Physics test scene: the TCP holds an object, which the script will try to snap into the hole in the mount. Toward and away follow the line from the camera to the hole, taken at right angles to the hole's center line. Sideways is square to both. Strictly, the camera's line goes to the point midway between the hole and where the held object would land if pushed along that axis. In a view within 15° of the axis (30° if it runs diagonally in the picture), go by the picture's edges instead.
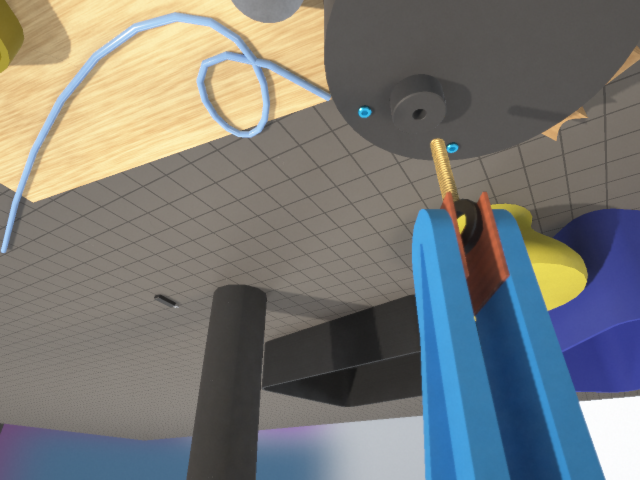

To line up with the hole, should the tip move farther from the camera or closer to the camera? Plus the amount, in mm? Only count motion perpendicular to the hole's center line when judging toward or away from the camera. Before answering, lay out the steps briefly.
Tip at [437, 143], hole at [419, 114]
Gap along the axis ≈ 16.1 mm
Pushed straight in, it lands at [429, 104]
Its miss has a component of 7.0 px closer to the camera
Scale that way ≈ 2.48 px/mm
Offset = 7.0 / 2.48 = 2.8 mm
So: 2.8 mm farther
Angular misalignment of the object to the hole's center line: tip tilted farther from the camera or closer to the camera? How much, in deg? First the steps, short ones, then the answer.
If it were straight, the object would be seen about 47° from end-on
It's seen about 39° from end-on
Its rear end leans 47 - 39 = 8° closer to the camera, so its tip points farther from the camera
So: 8° farther
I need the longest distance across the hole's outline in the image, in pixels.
14
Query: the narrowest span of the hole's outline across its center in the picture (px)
10
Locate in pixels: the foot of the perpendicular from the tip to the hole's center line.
[426, 153]
